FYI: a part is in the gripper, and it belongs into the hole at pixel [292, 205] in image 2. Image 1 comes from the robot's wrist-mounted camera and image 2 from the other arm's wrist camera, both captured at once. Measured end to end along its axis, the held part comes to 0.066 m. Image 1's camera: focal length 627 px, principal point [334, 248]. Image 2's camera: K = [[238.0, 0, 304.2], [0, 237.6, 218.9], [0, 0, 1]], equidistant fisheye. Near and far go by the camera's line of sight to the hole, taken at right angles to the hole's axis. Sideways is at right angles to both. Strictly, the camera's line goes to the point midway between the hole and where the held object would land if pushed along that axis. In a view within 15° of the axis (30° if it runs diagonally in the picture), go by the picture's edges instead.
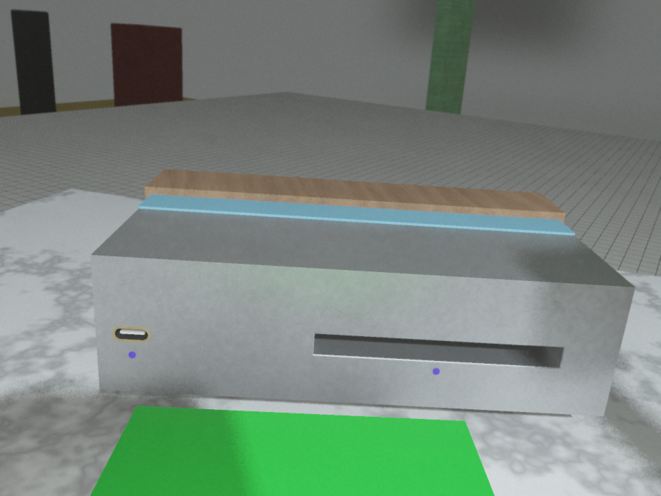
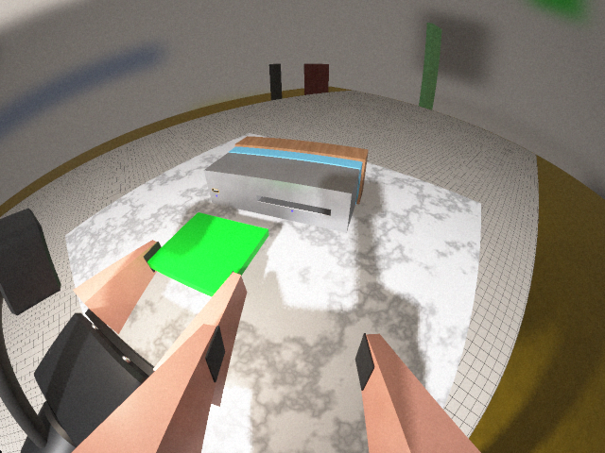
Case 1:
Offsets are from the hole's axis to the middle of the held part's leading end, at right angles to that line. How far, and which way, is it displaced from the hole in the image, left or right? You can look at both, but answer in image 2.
32 mm left
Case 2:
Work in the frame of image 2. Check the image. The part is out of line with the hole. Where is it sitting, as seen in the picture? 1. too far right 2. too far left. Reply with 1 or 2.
2
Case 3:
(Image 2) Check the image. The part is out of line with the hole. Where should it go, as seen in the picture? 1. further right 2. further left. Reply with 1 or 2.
1
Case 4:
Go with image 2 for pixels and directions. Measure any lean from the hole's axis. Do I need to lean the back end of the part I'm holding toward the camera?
No.
